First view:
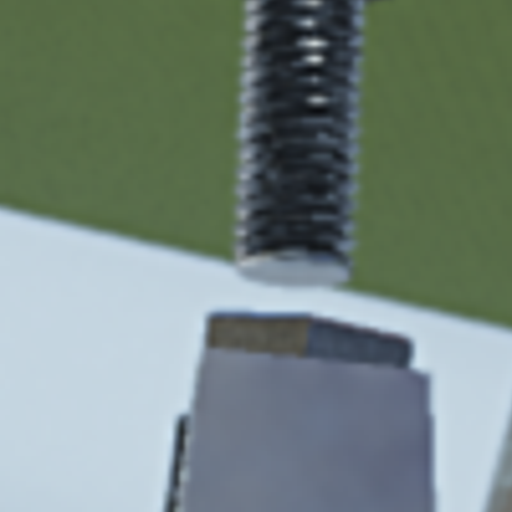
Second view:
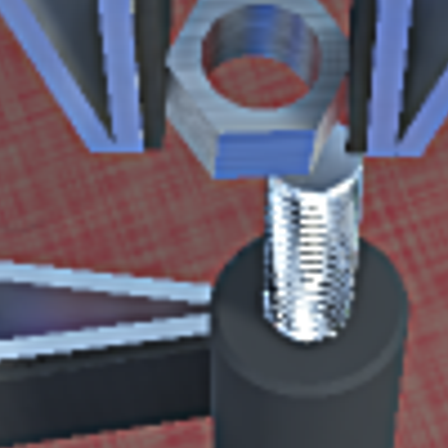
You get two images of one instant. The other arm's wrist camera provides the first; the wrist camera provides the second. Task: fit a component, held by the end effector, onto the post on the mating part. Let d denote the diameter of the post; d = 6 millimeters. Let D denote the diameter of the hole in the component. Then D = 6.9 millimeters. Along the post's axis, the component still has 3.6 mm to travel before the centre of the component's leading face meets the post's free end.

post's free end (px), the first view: (292, 275)
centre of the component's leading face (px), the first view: (312, 331)
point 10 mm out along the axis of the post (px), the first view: (282, 479)
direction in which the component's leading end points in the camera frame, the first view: [0.15, -0.98, 0.15]
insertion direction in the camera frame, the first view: [0.06, -0.97, 0.23]
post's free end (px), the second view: (315, 155)
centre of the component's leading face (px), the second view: (254, 107)
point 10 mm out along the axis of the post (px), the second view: (320, 45)
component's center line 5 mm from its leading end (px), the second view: (261, 57)
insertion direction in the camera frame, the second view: [0.07, 0.35, 0.93]
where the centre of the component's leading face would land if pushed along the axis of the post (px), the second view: (254, 145)
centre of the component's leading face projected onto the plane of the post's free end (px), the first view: (315, 257)
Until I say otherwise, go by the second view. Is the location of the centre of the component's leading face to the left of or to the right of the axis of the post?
left
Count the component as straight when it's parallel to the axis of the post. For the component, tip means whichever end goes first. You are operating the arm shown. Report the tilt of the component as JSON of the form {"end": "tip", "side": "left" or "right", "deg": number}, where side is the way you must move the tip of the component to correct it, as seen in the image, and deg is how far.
{"end": "tip", "side": "right", "deg": 4.4}
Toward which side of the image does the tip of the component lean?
Left
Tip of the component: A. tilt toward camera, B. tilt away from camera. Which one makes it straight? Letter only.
A
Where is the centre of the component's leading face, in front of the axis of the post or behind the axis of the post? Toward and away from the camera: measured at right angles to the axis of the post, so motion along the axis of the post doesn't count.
behind
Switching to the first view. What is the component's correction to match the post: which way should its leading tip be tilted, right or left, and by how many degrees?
Left, 5.3 degrees
